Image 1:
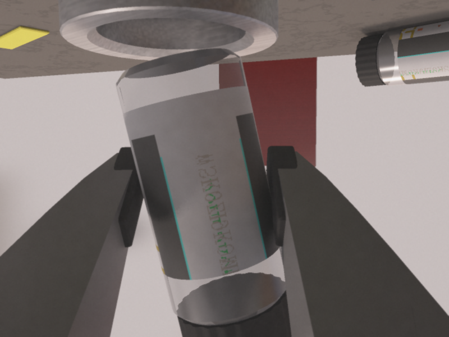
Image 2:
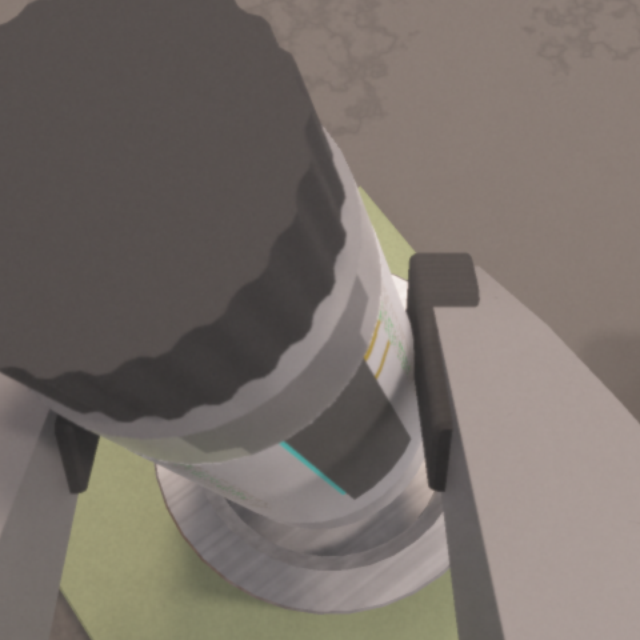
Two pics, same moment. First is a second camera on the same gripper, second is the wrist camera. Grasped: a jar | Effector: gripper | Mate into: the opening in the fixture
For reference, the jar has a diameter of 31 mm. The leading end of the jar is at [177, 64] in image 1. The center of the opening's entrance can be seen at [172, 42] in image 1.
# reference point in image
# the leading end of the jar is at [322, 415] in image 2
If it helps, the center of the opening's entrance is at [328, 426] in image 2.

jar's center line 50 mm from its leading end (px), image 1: [222, 258]
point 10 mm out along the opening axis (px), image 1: [173, 84]
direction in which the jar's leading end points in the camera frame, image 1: [-0.22, -0.97, -0.11]
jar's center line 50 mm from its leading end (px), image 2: [204, 284]
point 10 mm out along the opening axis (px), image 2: [329, 412]
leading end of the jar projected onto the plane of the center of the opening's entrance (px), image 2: [322, 422]
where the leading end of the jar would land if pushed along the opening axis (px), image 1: [176, 42]
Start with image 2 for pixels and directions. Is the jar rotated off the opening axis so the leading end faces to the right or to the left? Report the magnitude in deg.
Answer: right, 12°
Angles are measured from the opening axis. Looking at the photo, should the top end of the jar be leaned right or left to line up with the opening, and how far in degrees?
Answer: Right, 12°
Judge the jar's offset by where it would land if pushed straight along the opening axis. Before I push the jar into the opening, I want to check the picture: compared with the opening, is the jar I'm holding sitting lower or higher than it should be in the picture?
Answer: higher
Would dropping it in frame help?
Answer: Yes
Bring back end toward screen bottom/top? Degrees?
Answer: Toward screen bottom, 2°
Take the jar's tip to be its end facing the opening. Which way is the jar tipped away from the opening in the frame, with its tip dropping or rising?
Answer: dropping
